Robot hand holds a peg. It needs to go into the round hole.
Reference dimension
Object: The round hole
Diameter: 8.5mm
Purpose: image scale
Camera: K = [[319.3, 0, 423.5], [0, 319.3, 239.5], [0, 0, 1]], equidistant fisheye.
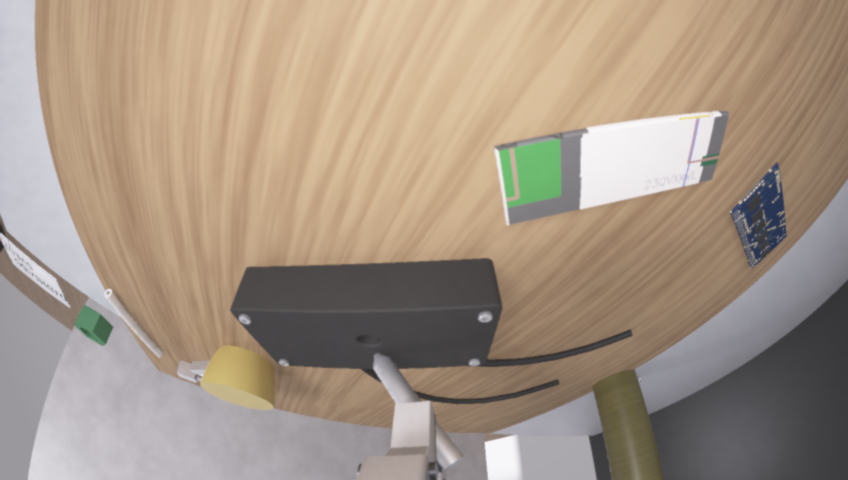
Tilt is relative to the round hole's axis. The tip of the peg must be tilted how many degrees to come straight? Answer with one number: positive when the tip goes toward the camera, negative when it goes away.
+14°

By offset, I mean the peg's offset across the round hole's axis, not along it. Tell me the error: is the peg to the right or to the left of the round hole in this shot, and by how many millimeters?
To the right, 3 millimeters

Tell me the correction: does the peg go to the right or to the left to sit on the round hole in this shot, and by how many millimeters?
To the left, 3 millimeters

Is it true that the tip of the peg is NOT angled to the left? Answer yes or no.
no

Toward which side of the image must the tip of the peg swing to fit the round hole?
Right

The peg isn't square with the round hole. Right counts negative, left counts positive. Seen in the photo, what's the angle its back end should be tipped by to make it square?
30°

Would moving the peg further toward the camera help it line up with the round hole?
Yes

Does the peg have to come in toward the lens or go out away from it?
in
